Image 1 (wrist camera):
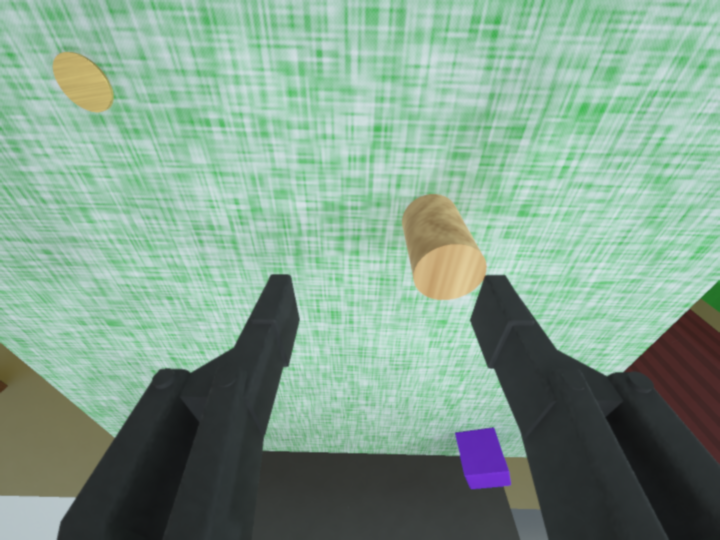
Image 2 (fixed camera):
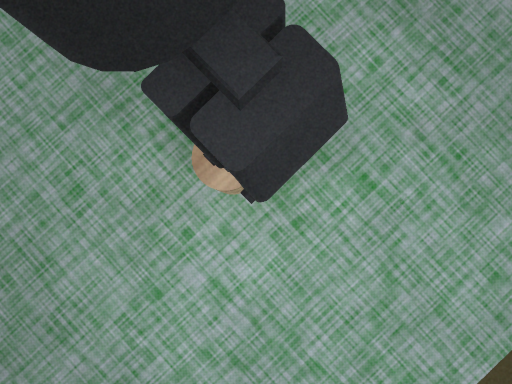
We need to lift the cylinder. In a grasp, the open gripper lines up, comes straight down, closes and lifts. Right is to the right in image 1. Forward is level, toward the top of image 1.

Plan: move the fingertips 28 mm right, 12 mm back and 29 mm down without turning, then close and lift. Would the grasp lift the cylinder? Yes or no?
Yes
